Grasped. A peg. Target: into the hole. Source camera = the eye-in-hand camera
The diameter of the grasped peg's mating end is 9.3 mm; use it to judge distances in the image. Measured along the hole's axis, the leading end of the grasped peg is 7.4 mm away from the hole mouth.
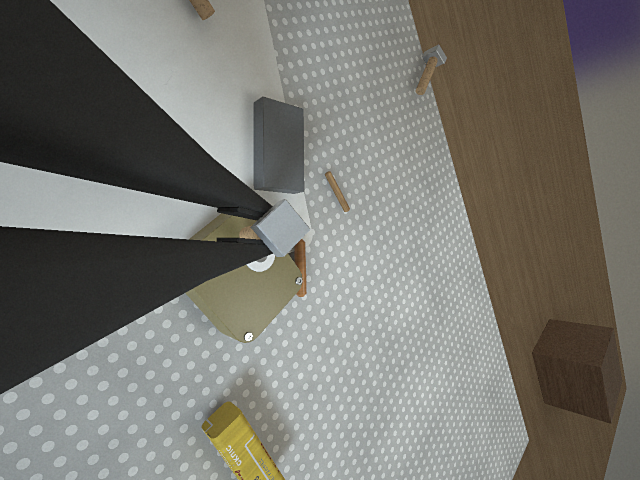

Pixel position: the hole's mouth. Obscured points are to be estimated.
(260, 254)
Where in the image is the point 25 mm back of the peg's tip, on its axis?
(262, 232)
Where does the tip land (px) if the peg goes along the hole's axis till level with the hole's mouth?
(241, 235)
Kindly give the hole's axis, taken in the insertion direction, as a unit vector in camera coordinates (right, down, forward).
[-0.63, 0.03, 0.78]
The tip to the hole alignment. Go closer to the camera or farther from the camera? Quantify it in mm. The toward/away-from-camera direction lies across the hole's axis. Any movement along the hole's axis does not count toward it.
12.1 mm farther
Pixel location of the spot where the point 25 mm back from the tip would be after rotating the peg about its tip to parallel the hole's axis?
(271, 233)
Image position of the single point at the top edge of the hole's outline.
(260, 245)
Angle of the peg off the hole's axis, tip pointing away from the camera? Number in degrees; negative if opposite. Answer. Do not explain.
11
